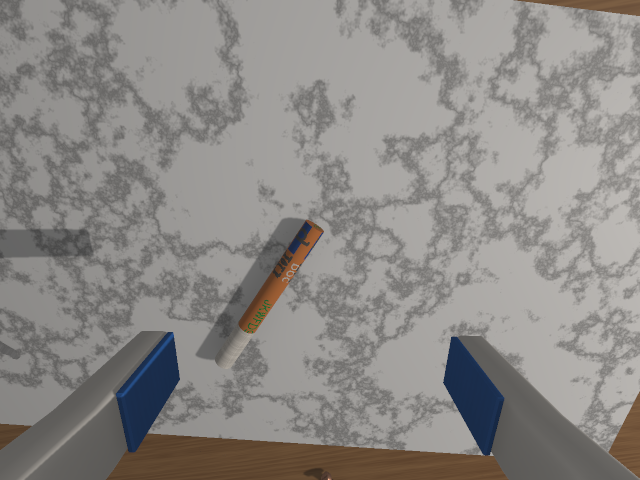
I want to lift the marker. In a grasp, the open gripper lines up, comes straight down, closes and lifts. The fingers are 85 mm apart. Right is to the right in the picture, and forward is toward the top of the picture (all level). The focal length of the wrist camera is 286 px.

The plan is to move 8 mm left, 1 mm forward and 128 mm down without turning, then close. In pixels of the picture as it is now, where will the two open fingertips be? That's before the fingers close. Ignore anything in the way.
(248, 238) and (362, 241)

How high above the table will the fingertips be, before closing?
7 mm

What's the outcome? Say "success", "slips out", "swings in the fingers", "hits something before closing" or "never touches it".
success

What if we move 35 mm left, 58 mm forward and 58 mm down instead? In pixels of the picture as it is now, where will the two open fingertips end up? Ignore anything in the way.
(140, 161) and (329, 166)

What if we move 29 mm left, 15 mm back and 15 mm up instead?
(55, 438) and (360, 441)

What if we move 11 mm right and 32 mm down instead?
(239, 305) and (440, 308)
